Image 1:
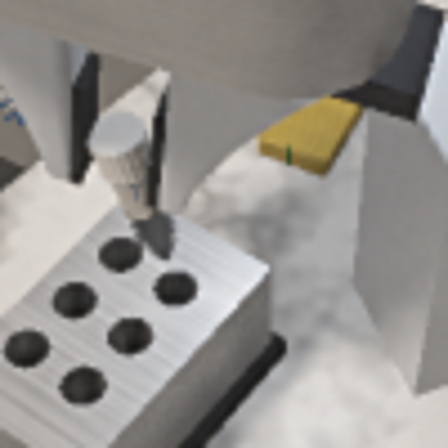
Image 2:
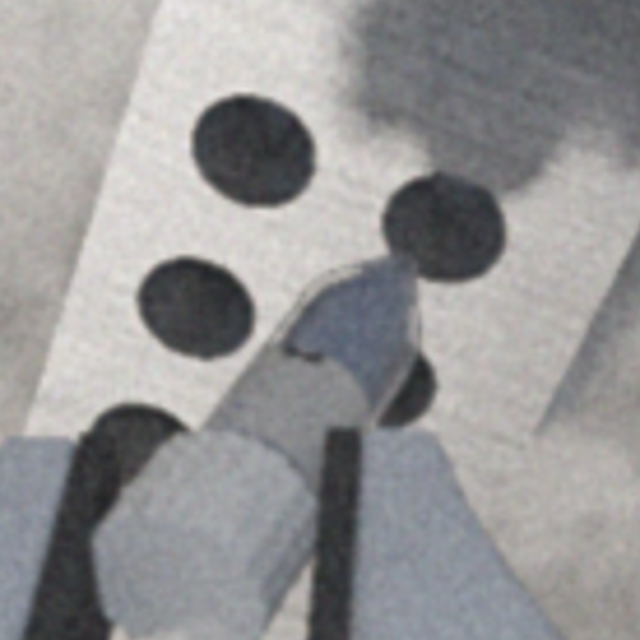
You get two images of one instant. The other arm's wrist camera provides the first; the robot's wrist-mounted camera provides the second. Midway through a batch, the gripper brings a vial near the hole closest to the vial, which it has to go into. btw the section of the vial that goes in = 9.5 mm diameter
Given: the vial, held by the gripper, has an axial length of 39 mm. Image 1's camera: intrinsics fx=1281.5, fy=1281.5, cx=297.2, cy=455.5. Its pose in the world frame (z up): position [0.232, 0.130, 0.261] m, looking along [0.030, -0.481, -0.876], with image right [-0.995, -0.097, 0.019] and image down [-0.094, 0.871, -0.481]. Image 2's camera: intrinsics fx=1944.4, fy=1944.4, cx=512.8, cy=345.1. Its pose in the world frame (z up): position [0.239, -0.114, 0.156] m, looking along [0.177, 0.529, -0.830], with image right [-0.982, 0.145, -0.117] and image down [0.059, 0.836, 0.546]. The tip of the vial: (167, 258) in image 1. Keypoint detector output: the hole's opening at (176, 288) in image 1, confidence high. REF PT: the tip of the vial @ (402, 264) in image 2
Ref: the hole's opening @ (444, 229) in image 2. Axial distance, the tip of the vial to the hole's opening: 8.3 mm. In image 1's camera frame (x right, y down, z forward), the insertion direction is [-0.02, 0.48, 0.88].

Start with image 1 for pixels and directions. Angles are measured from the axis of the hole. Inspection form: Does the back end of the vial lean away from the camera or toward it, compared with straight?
The back end leans 3.3° away from the camera.

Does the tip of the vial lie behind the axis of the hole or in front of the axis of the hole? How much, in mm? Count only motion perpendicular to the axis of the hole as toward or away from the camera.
2.2 mm behind

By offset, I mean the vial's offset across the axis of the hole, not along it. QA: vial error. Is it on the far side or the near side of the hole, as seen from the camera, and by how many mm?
Far side, 2.2 mm

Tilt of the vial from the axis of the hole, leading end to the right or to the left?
right
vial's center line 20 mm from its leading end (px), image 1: (142, 198)
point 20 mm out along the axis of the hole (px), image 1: (170, 232)
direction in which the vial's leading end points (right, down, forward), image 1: [0.17, 0.50, 0.85]
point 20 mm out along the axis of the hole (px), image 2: (403, 369)
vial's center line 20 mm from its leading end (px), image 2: (299, 413)
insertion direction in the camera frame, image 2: [0.12, -0.55, 0.83]
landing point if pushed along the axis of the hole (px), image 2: (419, 211)
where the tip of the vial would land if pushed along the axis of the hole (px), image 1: (169, 281)
